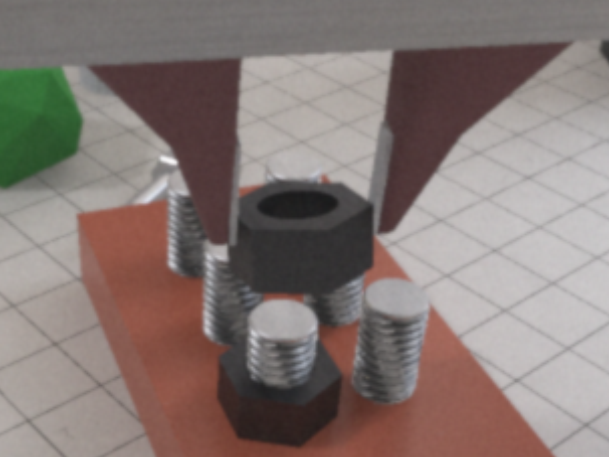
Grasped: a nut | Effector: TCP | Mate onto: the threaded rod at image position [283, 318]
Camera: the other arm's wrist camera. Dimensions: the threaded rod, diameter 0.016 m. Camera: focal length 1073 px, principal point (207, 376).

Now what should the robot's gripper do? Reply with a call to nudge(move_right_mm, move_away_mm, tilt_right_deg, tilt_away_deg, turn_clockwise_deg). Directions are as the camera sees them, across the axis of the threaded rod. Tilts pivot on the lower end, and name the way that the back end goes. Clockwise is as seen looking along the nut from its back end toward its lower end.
nudge(-2.7, 12.9, 6, -10, 0)
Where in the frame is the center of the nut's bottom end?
(299, 267)
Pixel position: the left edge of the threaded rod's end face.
(251, 316)
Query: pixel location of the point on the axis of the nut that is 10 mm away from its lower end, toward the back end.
(298, 221)
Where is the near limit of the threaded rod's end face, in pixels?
(281, 338)
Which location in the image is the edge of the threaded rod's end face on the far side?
(285, 299)
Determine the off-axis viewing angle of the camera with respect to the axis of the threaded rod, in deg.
53 deg
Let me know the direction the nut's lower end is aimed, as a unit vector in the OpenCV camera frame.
[0.08, 0.87, 0.49]
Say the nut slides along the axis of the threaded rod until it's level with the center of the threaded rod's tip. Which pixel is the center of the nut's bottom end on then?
(292, 355)
